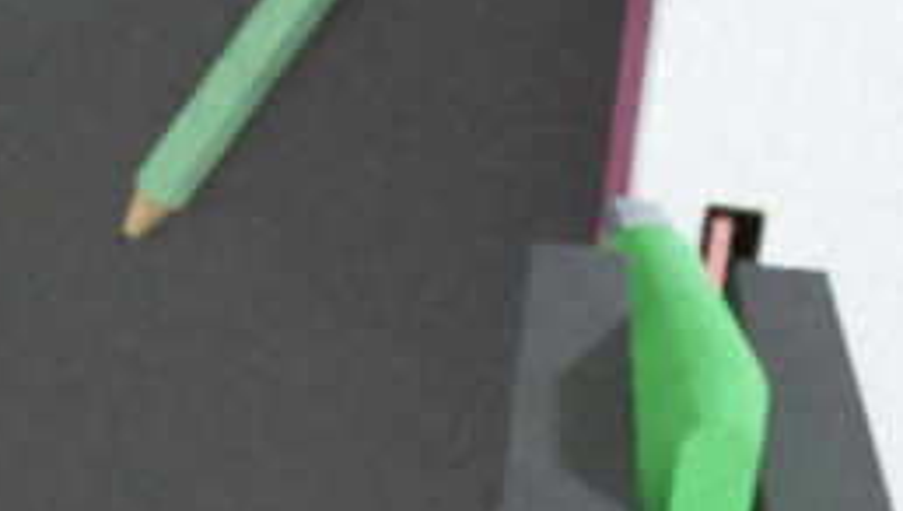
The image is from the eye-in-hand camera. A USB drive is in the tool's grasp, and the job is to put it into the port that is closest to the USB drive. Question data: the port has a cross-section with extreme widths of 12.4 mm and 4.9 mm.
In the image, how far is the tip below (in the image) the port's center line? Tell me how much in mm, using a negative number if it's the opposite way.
-1.9

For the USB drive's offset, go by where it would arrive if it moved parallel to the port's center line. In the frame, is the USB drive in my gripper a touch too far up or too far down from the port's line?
up

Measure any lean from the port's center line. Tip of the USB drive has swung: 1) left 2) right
1

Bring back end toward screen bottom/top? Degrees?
Toward screen top, 2°

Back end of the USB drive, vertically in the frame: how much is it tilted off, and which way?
2°, down

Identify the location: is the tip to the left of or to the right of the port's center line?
left

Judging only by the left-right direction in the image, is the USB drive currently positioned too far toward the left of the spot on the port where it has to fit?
Yes

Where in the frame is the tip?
[625, 267]

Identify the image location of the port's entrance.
[725, 278]

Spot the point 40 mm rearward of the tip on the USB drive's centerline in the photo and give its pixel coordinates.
[695, 449]

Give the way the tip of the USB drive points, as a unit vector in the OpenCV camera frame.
[-0.06, -0.37, 0.93]

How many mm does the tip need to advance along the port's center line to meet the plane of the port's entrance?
4.4 mm

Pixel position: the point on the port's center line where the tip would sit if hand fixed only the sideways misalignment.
[725, 291]

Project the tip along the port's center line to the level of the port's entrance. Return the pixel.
[628, 254]

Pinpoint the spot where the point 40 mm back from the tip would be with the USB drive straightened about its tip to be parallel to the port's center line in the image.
[592, 431]
